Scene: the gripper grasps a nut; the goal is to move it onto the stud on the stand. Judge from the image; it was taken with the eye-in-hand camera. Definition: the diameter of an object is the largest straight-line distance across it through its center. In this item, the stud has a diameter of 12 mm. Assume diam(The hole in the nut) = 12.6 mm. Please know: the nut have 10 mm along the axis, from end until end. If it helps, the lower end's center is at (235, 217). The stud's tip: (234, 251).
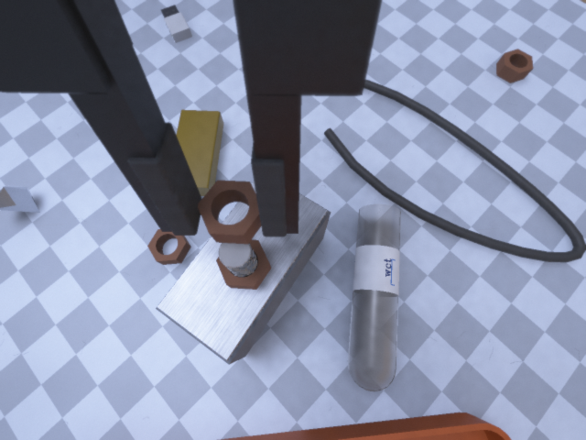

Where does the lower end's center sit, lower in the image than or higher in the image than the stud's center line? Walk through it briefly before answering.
Lower end at (235, 217), stud at (234, 251)
Gap along the axis ≈ 2.3 mm
Pushed straight on, it lands at (237, 219)
Its miss has a component of 31.4 px up in the image
Scale that way ≈ 2.68 px/mm
Offset = 31.4 / 2.68 = 11.7 mm
So: higher
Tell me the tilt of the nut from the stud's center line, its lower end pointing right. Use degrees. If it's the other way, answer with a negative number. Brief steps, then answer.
Lower end at (235, 217)
10 mm back along its center line: (230, 206)
If it were straight, that would be at (230, 207)
The difference has a component of 0.5 px left
At about 3.03 px/mm, that's 0.5 / 3.03 = 0.2 mm
Its upper end leans asin(0.2 / 10) = 1° that way, so its lower end points right
So: 1
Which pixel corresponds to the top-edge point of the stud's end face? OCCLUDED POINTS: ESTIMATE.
(235, 235)
